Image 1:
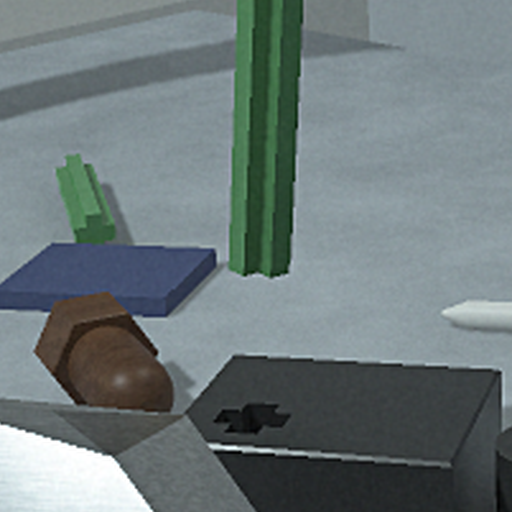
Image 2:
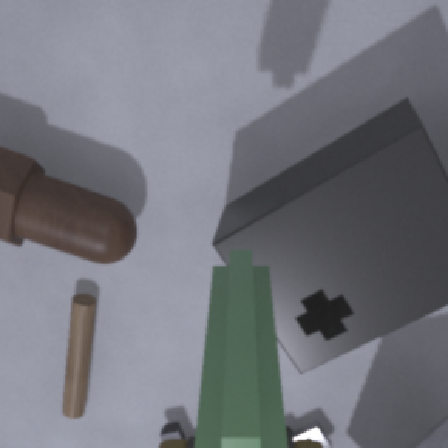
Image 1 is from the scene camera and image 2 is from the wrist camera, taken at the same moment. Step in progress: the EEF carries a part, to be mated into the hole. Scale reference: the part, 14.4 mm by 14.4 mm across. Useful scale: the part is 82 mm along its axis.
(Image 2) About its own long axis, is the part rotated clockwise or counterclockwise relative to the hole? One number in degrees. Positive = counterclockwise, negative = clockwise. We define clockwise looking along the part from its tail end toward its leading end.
-32

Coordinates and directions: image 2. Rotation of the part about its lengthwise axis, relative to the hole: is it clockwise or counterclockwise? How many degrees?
clockwise, 32 degrees

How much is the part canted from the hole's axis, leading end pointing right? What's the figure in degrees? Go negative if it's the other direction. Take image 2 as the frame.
-5

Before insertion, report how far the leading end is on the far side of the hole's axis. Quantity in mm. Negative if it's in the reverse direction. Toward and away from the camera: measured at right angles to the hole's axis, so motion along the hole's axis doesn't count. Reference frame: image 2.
-22.4

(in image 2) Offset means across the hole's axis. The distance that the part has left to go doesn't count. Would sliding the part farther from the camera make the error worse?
No

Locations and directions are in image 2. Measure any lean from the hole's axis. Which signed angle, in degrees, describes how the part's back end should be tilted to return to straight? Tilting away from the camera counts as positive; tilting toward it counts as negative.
+4°

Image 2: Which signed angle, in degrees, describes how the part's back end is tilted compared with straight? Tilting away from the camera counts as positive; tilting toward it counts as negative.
-4°
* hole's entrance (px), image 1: (252, 418)
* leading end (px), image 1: (259, 266)
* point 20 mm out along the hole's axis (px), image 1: (245, 334)
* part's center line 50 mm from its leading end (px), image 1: (268, 56)
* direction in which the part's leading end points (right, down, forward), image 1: [-0.02, 0.91, 0.41]
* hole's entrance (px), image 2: (324, 315)
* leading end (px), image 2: (241, 276)
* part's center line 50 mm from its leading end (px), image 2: (241, 371)
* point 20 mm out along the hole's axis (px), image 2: (324, 349)
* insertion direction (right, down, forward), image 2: [0.09, -0.53, 0.84]
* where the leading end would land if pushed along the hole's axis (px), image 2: (249, 240)
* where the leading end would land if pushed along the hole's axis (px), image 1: (266, 362)

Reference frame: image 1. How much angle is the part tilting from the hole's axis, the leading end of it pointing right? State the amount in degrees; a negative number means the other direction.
-6
